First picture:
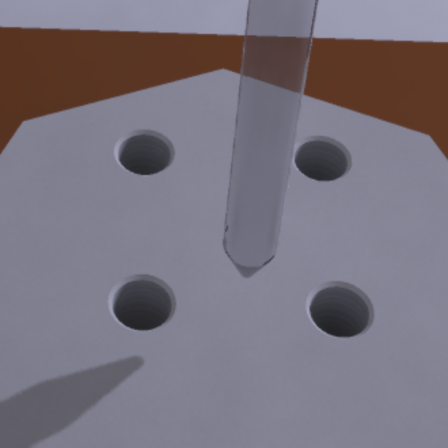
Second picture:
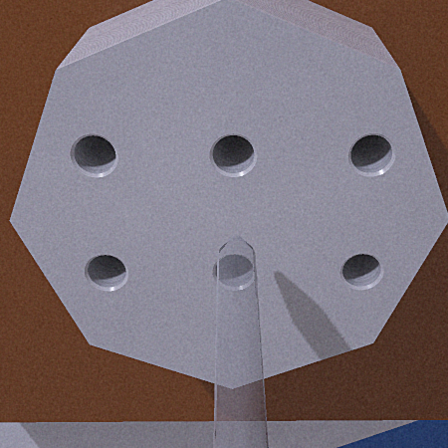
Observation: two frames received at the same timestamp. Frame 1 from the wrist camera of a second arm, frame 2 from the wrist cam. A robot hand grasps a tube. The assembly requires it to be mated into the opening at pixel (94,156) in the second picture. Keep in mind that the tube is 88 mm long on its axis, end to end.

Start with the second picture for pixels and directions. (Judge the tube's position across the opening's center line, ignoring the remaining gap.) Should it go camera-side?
Yes.
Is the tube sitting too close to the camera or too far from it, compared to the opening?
Too far
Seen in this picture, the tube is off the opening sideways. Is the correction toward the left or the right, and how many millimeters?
Toward the left, 38.5 mm
